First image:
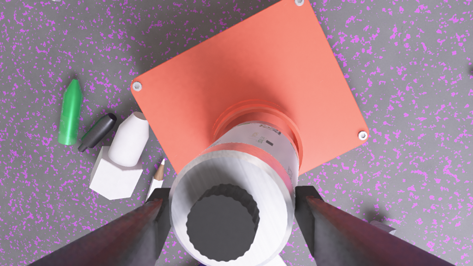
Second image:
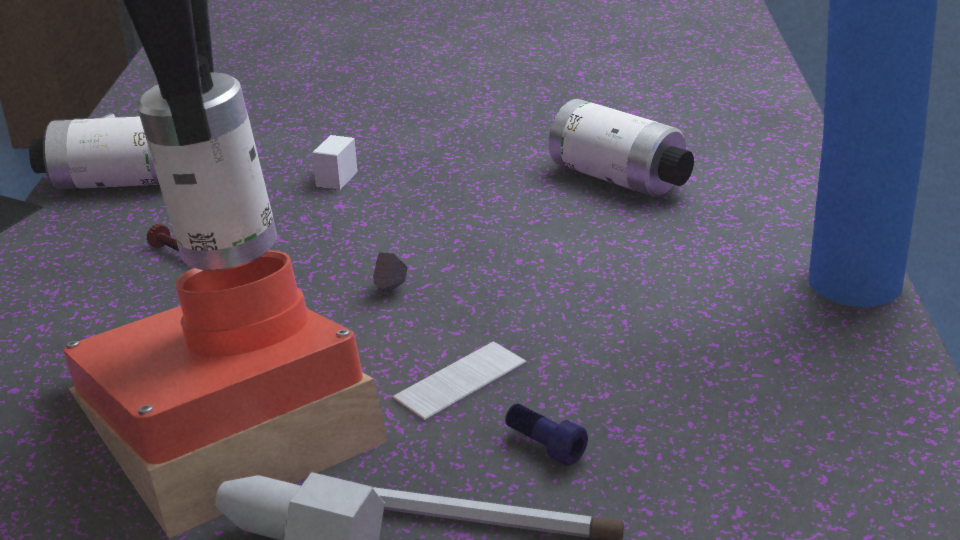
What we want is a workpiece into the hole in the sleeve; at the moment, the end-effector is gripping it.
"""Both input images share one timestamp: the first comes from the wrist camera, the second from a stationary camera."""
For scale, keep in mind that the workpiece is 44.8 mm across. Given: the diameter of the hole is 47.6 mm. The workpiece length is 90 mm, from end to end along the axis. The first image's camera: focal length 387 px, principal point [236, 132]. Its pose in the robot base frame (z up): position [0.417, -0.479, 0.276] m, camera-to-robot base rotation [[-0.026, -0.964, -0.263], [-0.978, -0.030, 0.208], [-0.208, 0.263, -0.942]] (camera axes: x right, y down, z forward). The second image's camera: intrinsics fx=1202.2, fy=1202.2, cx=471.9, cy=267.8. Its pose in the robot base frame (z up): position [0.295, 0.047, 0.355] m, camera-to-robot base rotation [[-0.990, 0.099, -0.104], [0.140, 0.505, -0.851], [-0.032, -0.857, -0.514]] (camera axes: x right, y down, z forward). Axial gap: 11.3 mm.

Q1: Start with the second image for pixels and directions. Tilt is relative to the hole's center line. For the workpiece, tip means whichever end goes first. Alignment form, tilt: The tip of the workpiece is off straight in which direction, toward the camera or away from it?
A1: The tip is off straight by 11° away from the camera.

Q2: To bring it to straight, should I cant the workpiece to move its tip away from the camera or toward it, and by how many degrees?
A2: Tip toward the camera, 11°

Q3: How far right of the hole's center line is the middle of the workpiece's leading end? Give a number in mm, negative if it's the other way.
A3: 1.3

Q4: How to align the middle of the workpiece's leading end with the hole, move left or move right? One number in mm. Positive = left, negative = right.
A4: 1.3

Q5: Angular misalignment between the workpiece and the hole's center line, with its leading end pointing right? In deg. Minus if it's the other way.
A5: 1

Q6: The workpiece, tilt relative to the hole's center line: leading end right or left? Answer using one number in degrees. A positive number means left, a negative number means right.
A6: -1
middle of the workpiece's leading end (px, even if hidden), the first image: [257, 161]
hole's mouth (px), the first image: [257, 153]
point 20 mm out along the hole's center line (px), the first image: [260, 162]
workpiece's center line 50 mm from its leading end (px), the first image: [241, 189]
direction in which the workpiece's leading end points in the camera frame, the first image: [0.18, -0.17, 0.97]
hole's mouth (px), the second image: [232, 270]
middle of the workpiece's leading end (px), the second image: [230, 248]
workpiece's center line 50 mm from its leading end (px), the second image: [203, 150]
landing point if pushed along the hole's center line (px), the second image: [235, 270]
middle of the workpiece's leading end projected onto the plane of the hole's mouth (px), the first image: [256, 156]

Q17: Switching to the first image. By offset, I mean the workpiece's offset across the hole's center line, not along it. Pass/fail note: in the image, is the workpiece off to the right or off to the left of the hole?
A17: Off to the left

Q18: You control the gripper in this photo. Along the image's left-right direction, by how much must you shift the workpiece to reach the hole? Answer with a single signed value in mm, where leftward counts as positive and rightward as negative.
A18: -1.0 mm
